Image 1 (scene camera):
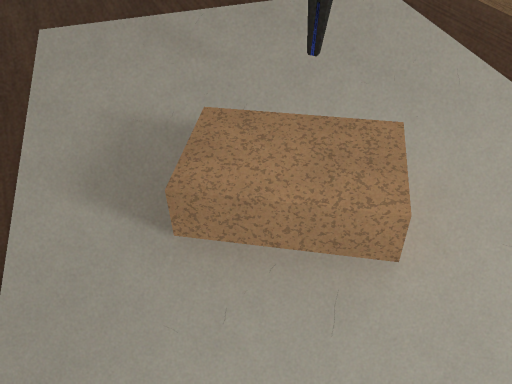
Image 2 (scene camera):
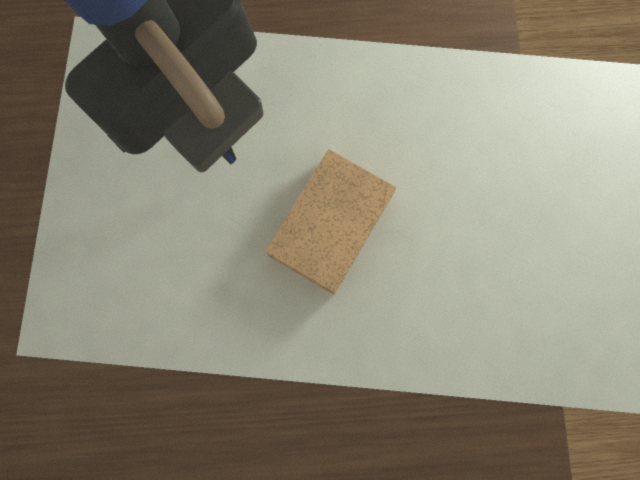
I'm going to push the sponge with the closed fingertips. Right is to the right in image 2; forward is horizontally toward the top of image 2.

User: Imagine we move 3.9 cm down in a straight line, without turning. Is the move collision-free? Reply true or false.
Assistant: false
